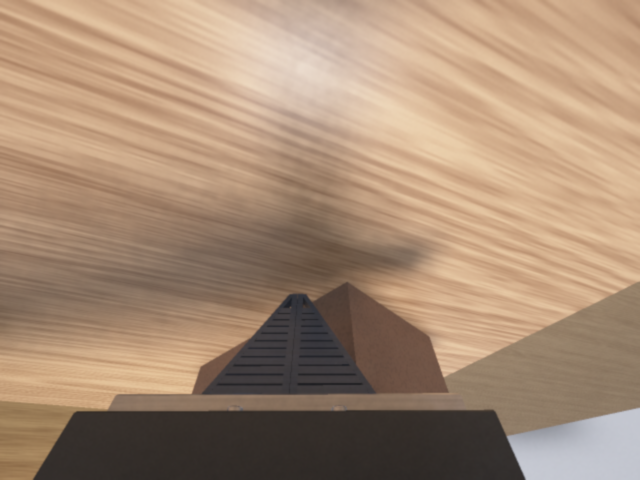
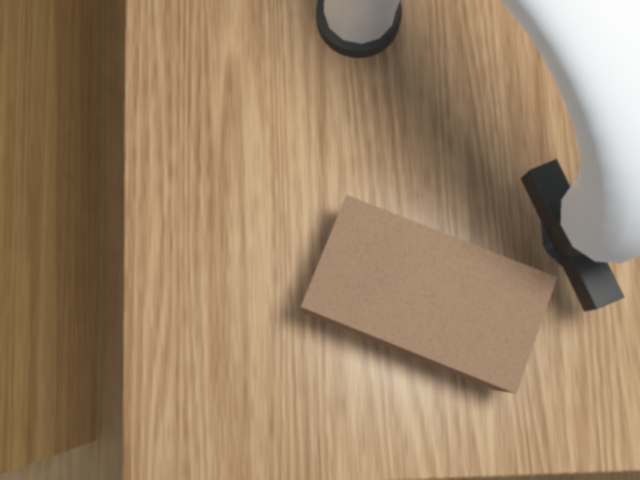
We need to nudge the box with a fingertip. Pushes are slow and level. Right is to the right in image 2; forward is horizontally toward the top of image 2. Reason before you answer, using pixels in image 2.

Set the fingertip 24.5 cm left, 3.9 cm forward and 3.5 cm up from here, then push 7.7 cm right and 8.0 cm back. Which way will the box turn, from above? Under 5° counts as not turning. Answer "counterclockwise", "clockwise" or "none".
Center of mass: (422, 296)
Path: (293, 200) to (377, 286)
Looking along the push, its line passes 2.7 cm right of the center of mass.
Pushing on the right turns it counterclockwise.
Answer: counterclockwise
